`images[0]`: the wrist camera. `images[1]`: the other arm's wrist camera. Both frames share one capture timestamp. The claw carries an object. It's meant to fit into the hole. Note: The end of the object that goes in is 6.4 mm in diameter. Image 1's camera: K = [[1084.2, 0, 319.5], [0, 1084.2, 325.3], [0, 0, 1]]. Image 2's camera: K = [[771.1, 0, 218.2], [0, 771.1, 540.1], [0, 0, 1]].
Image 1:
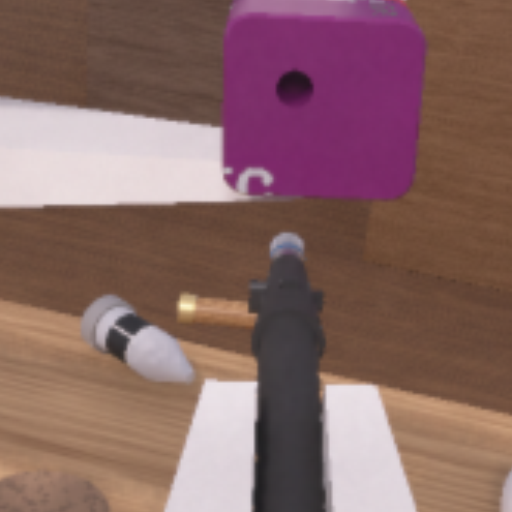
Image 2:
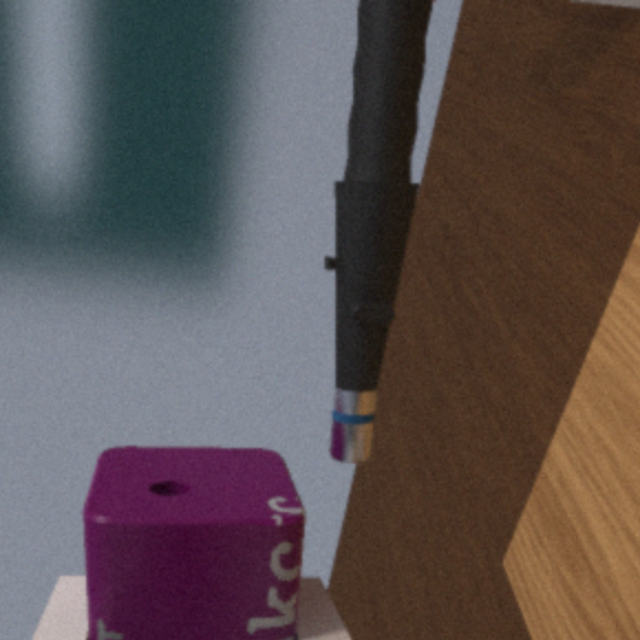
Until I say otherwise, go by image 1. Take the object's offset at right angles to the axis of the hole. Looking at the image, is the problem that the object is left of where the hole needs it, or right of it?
It's left of it.
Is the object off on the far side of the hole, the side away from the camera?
Yes
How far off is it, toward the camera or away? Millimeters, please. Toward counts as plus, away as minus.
-28.3 mm
